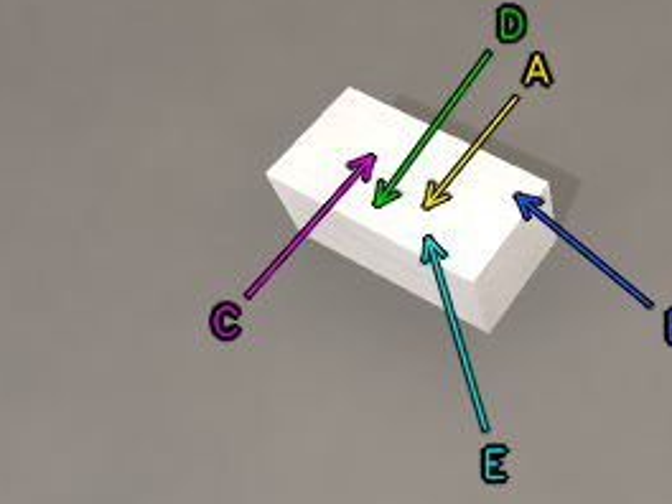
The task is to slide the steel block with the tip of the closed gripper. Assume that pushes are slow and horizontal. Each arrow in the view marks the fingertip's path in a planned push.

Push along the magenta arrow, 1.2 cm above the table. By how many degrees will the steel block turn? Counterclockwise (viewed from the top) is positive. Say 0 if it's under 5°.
-45
